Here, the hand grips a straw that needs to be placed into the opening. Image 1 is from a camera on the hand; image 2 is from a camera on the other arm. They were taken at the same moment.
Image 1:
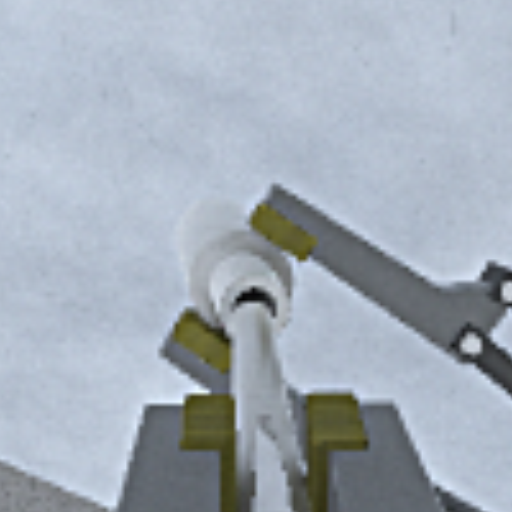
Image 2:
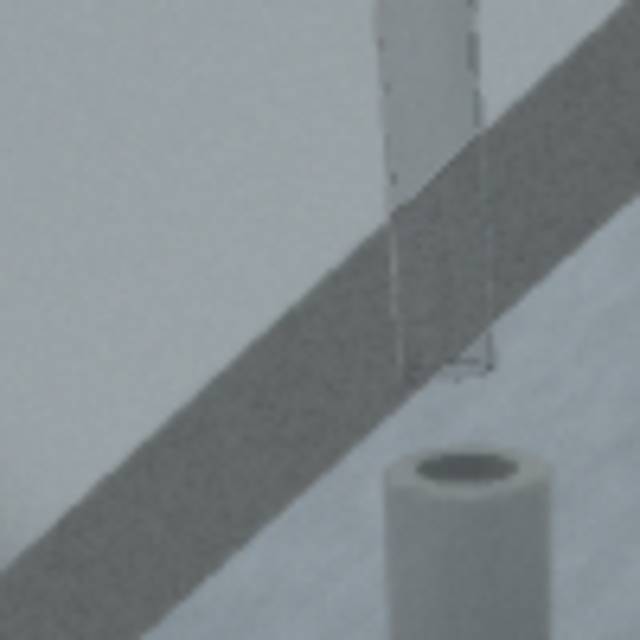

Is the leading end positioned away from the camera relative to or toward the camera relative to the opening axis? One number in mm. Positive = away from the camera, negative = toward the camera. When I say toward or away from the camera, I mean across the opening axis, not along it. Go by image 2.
1
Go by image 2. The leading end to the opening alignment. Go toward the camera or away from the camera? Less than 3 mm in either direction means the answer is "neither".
neither
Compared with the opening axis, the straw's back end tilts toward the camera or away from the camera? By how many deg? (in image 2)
3° away
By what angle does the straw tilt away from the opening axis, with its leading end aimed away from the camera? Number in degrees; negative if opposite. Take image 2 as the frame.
-3
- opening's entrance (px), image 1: [255, 309]
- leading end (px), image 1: [252, 321]
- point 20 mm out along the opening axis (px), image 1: [264, 326]
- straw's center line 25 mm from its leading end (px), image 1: [254, 345]
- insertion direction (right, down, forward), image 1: [-0.05, -0.17, 0.98]
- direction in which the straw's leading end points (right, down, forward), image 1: [0.01, -0.17, 0.98]
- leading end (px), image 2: [447, 371]
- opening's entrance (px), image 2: [466, 468]
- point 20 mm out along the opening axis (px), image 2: [463, 241]
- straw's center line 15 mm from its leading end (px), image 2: [436, 196]
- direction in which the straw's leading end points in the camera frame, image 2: [0.07, 0.94, 0.33]
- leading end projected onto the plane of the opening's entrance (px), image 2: [449, 466]
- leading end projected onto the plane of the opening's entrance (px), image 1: [248, 313]
